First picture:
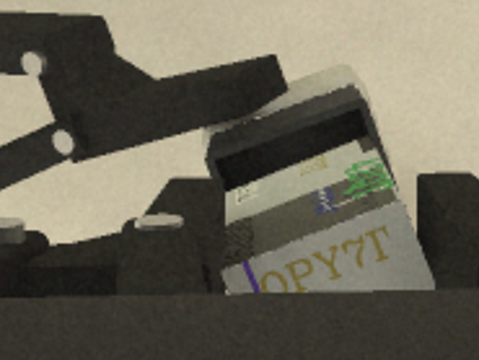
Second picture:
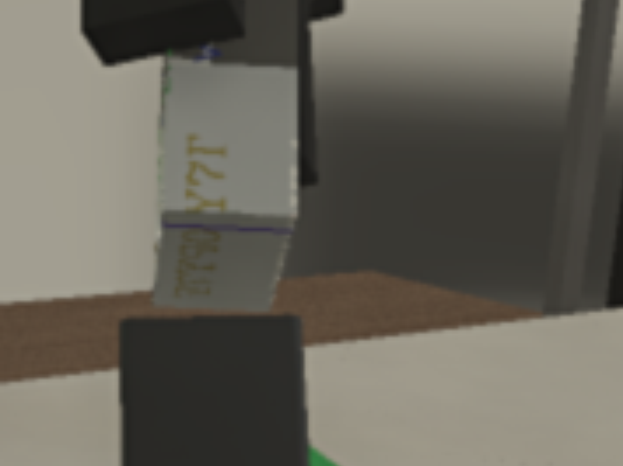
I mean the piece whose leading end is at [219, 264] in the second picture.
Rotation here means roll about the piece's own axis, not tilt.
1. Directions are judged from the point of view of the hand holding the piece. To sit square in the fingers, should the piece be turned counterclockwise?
No
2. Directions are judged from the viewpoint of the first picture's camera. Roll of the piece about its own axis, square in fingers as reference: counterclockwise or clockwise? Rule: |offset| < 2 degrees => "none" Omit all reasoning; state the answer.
Counterclockwise
